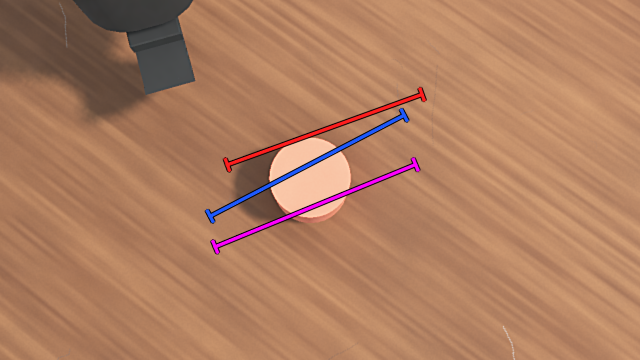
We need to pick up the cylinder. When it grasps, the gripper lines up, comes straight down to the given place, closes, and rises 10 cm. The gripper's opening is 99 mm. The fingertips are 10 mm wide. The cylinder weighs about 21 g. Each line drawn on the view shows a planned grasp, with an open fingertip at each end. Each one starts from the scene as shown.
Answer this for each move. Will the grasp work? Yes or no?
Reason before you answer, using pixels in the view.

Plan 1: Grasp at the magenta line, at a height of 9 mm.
Open fingertips: [215, 246] and [415, 164]
Way in: clear.
The fingers overlap it by 16 mm from their tips.
Width at the pads: 32 mm
Once gripped, the pads press on it about 20° from head-on.
Weight: about 21 g
Center of mass: [310, 181], 11 mm horizontally from the middle of where it's gripped
The pads can hold that.
Answer: Yes

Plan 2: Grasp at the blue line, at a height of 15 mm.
Open fingertips: [210, 216] and [404, 115]
Way in: clear.
The fingers overlap it by 9 mm from their tips.
Width at the pads: 34 mm
Once gripped, the pads press on it about 10° from head-on.
Weight: about 21 g
Center of mass: [310, 181], 7 mm horizontally from the middle of where it's gripped
The pads can hold that.
Answer: Yes
